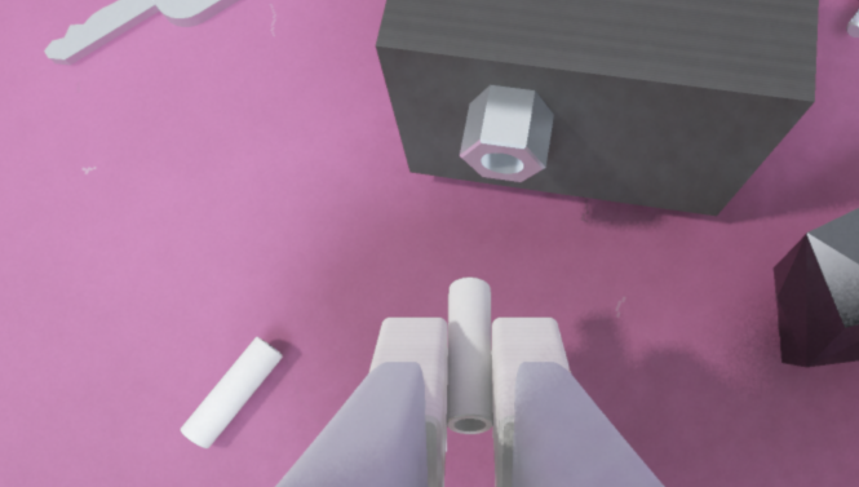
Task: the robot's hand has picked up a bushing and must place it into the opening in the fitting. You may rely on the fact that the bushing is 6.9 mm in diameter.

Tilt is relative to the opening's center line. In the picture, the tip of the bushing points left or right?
left

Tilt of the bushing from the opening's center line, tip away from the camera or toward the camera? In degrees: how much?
20° away

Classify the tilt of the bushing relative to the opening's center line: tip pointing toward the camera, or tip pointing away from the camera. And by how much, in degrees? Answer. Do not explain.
20° away

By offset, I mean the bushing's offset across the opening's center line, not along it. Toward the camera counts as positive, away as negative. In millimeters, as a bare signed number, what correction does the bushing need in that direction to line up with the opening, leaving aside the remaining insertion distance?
2

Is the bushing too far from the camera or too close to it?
Too far from the camera, by 2 mm.
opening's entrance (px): (502, 163)
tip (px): (469, 290)
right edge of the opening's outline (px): (523, 167)
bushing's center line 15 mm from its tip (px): (469, 369)
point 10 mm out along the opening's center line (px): (492, 216)
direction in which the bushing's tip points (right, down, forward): [0.00, -0.83, 0.56]
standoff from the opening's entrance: 23 mm
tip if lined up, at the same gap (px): (480, 287)
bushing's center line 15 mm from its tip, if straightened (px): (454, 378)
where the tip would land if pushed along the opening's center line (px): (491, 168)
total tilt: 22°
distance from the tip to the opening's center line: 3 mm
